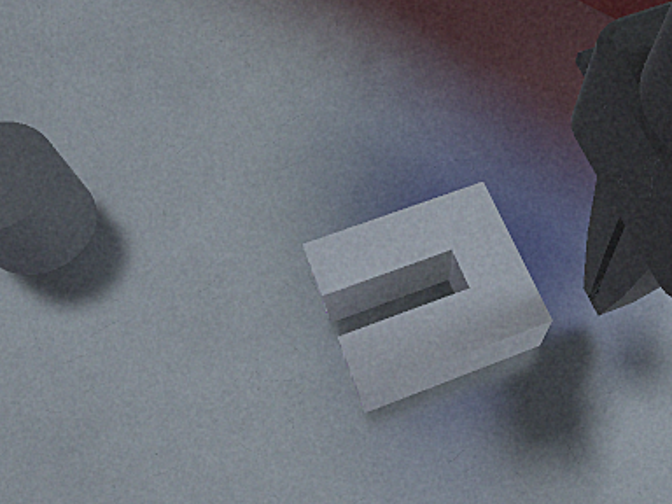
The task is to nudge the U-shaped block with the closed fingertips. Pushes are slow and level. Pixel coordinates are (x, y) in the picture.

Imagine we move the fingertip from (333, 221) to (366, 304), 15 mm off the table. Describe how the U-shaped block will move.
It slides, and turns counterclockwise by about 25° (seen from above).
